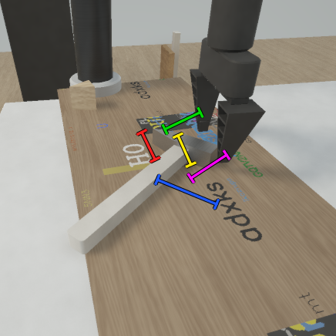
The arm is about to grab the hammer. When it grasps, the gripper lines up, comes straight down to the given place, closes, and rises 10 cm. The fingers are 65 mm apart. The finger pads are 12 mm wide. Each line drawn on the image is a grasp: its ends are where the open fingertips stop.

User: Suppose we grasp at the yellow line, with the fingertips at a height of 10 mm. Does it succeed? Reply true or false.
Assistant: true
